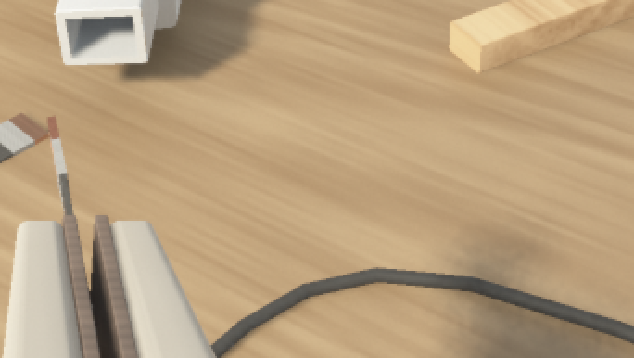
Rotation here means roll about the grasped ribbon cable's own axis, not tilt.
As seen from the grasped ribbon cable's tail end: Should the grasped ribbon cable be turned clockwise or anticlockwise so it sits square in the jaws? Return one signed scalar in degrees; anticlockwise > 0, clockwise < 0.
-9
